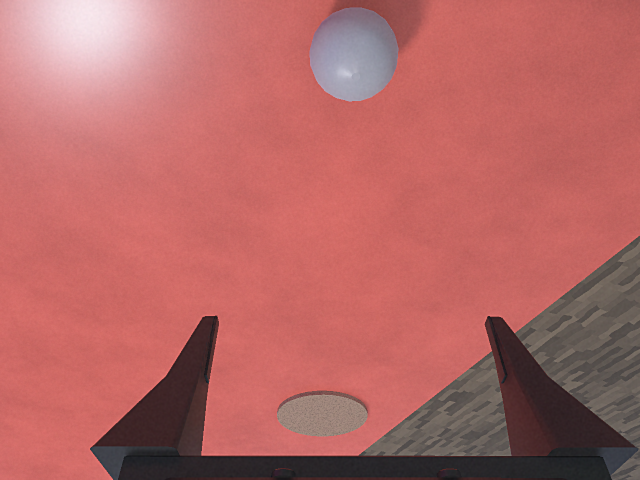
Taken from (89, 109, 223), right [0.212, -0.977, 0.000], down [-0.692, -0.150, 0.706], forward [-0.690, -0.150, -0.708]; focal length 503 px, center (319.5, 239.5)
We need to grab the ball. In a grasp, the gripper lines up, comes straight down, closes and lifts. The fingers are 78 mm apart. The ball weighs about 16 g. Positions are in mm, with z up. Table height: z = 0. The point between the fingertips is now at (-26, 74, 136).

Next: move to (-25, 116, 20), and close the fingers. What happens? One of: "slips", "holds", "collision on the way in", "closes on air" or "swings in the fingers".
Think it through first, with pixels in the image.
Open fingertips: (161, 91) and (338, 92)
Their height above the table: 20 mm
Way in: a finger hits the ball at (346, 99).
Answer: collision on the way in

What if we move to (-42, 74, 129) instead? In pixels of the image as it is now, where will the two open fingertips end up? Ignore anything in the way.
(218, 329) and (459, 330)

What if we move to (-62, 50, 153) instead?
(278, 438) and (518, 438)

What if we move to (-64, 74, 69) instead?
(233, 245) and (411, 245)

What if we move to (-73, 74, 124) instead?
(213, 368) and (422, 368)
